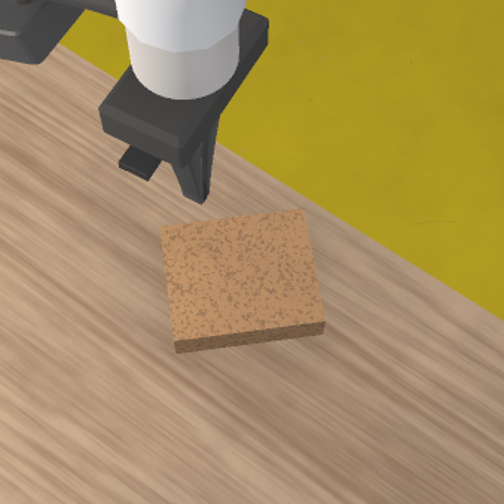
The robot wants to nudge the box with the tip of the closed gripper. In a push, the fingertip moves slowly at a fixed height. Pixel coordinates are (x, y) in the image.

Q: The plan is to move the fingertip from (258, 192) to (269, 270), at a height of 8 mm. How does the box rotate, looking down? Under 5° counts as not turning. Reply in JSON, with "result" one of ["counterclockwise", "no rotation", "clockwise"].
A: {"result": "clockwise"}
